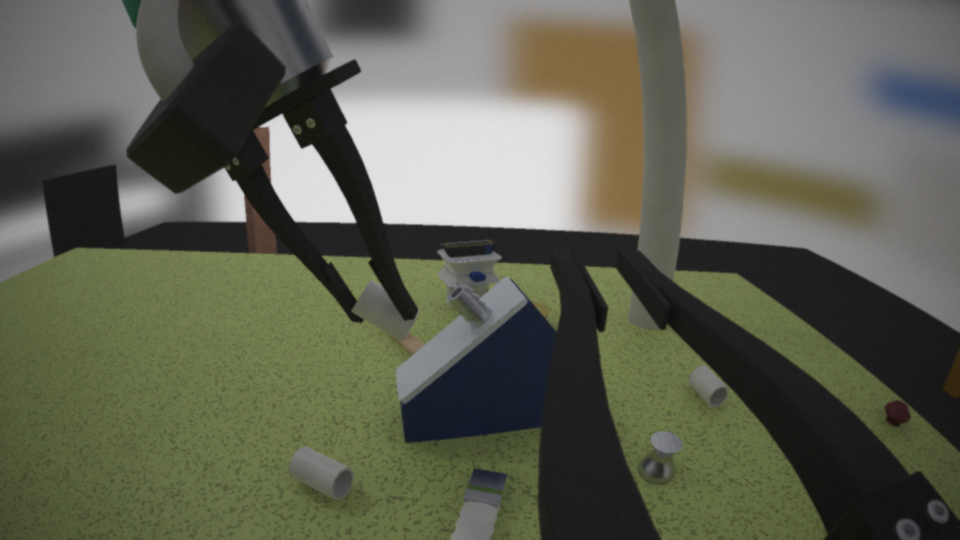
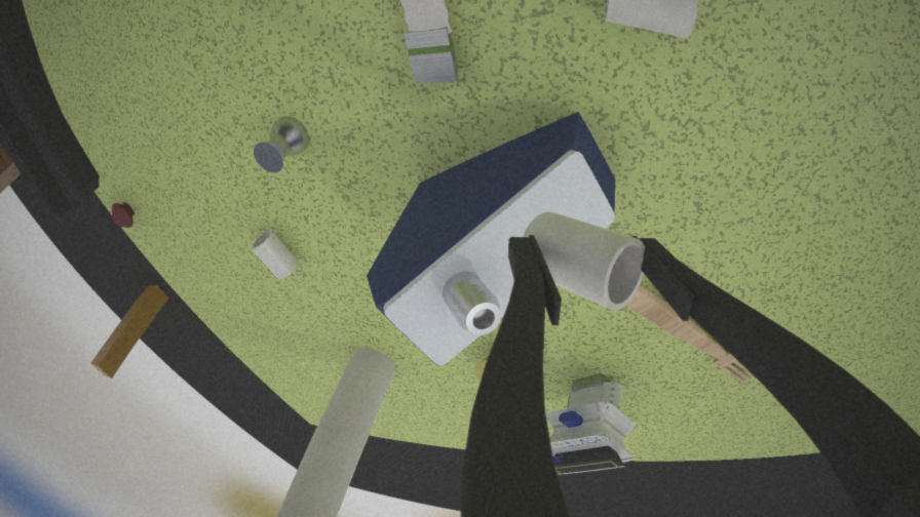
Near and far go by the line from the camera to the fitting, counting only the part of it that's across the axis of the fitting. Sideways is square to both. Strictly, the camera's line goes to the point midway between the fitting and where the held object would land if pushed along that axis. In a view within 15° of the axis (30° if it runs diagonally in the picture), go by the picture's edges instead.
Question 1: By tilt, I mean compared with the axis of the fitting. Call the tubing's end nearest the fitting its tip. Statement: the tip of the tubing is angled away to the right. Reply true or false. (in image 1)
true

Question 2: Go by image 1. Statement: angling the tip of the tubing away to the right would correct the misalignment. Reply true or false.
false

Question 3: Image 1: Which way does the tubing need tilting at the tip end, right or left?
Left

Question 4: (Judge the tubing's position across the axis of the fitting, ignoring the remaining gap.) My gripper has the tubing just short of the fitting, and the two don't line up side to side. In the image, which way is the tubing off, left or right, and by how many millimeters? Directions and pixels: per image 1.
Left, 31.7 mm

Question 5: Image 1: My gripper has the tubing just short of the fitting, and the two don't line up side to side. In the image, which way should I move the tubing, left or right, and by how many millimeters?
Right, 31.7 mm

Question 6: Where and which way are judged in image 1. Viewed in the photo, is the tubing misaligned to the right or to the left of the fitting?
Left

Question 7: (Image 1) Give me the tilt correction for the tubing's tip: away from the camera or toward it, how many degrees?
Away from the camera, 14°

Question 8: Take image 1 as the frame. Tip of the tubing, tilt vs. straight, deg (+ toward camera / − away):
14°

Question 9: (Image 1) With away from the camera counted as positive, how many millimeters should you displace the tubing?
8.0 mm

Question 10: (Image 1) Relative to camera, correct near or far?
Far
